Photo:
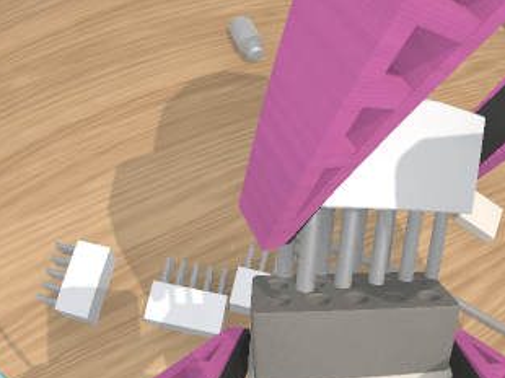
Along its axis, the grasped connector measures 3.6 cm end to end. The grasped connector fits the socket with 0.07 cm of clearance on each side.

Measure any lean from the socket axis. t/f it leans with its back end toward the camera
false

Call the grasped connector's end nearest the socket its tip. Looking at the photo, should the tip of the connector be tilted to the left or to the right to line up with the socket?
To the right.

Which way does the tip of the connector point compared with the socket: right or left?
Left

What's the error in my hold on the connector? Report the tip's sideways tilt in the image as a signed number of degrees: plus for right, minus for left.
-4°

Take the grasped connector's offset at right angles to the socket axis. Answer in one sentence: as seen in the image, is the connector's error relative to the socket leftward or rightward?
Its error is rightward.

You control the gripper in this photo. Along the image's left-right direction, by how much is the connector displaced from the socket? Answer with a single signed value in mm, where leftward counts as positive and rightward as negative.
-2.0 mm

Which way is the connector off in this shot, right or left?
It's off to the right.

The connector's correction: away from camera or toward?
Away from the camera.
